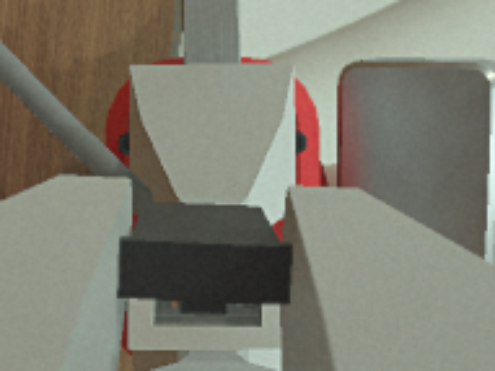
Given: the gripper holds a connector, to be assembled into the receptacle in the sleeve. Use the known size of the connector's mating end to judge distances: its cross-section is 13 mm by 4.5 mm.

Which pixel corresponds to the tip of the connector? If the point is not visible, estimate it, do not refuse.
(201, 223)
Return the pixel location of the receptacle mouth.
(206, 306)
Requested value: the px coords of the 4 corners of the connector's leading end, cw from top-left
(145, 200), (260, 205), (258, 245), (143, 240)
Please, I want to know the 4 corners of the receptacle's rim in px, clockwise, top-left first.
(151, 286), (262, 286), (261, 326), (151, 326)
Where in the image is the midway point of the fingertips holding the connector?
(207, 224)
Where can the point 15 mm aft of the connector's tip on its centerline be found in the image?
(203, 246)
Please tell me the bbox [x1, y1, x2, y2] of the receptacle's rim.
[151, 286, 262, 326]
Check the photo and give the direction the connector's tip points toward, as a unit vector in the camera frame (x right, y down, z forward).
[0.04, -0.03, 1.00]
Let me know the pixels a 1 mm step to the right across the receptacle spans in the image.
8.1
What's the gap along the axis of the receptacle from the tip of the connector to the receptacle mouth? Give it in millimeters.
Hard to tell from nearly end-on: roughly 5 to 17 mm. A side view would help.
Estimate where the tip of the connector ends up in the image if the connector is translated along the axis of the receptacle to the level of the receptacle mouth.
(202, 214)
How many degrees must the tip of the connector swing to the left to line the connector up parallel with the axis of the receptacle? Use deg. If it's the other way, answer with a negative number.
-1
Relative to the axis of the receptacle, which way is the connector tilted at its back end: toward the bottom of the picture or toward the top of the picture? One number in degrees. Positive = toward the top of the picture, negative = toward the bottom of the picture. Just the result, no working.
-2
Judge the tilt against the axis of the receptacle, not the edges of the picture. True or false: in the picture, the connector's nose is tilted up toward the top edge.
True
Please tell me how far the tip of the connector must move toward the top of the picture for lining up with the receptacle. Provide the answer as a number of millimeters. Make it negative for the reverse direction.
-11.4
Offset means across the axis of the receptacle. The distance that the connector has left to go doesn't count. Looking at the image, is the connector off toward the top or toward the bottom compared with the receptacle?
It's off toward the top of the image.
